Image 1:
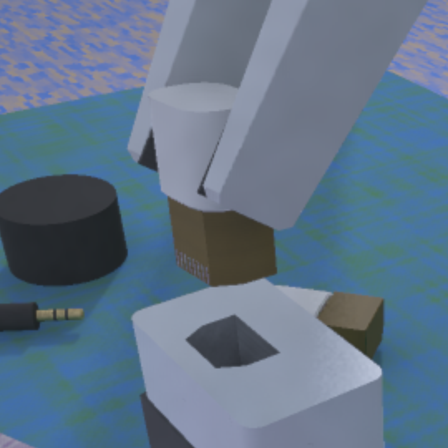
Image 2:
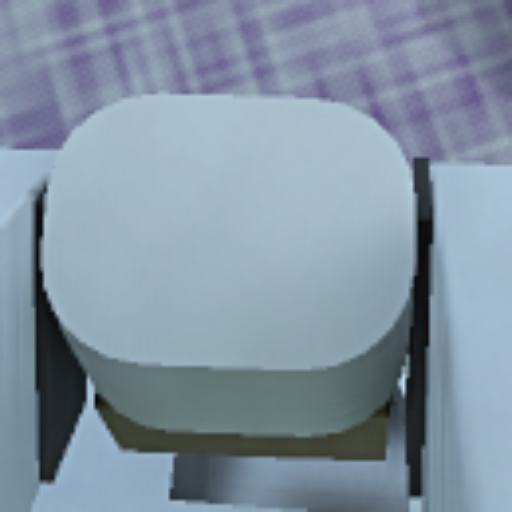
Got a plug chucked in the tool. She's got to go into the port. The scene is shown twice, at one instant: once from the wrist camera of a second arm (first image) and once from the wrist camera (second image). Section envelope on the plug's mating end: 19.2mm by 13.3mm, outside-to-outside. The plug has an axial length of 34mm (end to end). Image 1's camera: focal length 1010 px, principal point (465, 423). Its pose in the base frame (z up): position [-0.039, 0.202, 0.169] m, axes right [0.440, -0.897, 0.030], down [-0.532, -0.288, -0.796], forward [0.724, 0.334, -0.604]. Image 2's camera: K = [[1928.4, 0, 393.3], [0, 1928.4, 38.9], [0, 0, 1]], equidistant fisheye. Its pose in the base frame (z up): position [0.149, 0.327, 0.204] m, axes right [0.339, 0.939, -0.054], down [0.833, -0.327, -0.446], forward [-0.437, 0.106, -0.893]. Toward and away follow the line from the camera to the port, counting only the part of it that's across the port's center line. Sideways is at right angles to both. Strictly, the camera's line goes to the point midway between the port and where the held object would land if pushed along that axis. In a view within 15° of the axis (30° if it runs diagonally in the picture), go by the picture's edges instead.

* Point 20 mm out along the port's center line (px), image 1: (218, 259)
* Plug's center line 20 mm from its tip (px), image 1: (212, 171)
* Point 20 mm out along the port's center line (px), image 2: (267, 357)
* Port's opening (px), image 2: (295, 428)
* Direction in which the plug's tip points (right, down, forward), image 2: [-0.02, 0.39, 0.92]
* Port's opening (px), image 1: (229, 343)
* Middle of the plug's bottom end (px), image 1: (223, 268)
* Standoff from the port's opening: 18.3 mm
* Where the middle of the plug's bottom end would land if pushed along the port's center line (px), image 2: (283, 432)
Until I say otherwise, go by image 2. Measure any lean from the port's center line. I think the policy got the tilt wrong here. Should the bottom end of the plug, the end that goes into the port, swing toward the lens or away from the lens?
toward
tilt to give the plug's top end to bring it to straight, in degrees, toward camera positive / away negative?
-5°
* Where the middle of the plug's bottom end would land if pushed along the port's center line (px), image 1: (232, 344)
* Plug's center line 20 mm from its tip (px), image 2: (242, 296)
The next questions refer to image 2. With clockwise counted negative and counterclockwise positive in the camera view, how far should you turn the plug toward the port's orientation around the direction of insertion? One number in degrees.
-3°
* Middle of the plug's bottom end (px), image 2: (257, 368)
